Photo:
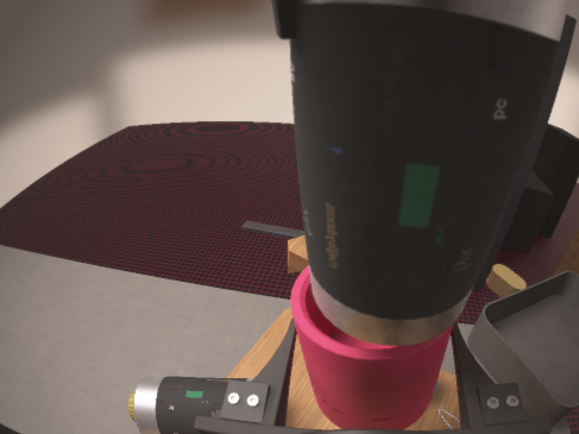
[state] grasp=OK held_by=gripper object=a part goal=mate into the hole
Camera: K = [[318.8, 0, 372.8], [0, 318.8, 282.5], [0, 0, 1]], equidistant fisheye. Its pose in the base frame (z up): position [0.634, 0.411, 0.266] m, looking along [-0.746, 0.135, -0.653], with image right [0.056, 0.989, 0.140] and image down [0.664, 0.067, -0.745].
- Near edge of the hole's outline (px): [371, 345]
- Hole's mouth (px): [374, 290]

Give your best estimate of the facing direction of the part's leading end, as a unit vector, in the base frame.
[-0.14, 0.09, -0.99]
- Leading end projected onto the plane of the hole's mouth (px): [388, 309]

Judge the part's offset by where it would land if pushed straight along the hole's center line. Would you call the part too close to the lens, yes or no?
Yes

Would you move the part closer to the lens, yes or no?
No

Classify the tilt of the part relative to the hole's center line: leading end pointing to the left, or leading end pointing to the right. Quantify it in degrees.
Left, 3°

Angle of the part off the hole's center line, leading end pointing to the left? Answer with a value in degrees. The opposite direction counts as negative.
3

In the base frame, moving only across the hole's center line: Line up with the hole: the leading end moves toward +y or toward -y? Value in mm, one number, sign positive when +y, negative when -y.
-5
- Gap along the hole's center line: 15 mm

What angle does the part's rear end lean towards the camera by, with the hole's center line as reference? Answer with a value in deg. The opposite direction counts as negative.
9

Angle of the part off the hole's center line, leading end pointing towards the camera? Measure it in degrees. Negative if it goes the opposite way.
-9
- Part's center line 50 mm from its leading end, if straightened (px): [395, 142]
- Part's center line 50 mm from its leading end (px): [407, 153]
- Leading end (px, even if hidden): [389, 280]

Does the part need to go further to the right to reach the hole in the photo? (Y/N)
N
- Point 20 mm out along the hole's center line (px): [374, 251]
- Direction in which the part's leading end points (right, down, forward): [-0.06, 0.65, 0.76]
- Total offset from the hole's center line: 13 mm
